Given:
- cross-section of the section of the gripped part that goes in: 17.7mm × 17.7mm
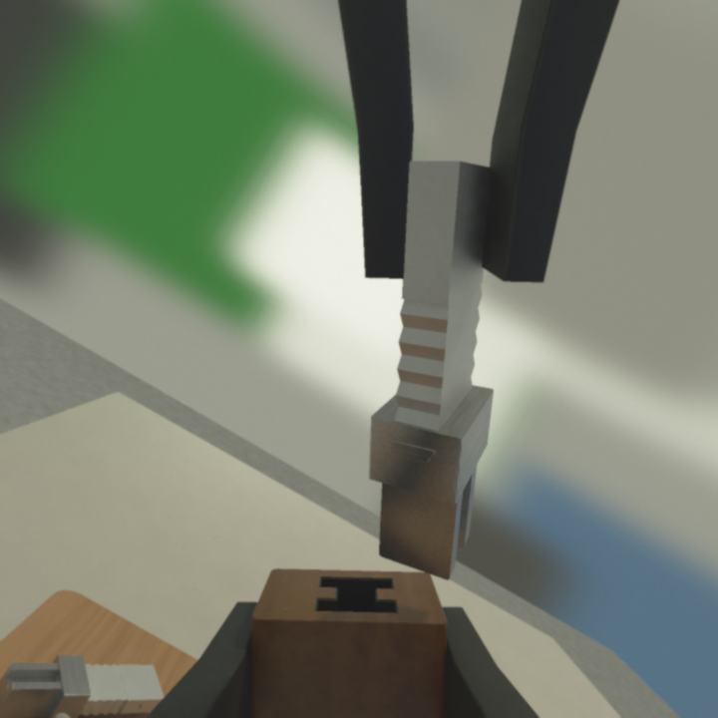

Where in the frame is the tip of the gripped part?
[425, 547]
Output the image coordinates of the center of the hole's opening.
[356, 593]
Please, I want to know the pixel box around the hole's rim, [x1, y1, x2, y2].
[317, 577, 395, 612]
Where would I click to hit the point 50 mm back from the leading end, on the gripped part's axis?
[440, 359]
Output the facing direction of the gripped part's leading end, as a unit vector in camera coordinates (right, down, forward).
[-0.02, 0.95, 0.32]
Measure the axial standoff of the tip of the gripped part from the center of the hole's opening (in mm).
14 mm
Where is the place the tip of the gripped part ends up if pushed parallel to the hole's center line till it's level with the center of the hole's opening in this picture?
[423, 602]
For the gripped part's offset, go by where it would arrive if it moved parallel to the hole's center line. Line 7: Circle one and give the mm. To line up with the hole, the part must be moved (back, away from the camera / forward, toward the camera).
Back, away from the camera, 3 mm
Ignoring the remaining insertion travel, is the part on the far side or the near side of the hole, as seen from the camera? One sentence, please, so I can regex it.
It is on the near side.
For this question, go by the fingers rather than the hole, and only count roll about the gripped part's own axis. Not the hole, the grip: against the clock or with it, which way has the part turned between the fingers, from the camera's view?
with
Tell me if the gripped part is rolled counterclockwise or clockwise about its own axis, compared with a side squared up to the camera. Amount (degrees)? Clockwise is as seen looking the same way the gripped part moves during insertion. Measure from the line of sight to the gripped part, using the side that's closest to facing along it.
Clockwise, 16°
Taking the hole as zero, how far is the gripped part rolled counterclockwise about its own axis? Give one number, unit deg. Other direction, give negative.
-26
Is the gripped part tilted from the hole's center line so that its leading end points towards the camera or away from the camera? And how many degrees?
Away, 20°
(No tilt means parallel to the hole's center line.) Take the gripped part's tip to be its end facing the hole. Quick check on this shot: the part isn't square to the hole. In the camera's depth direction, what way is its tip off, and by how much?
Away from the camera, 20°
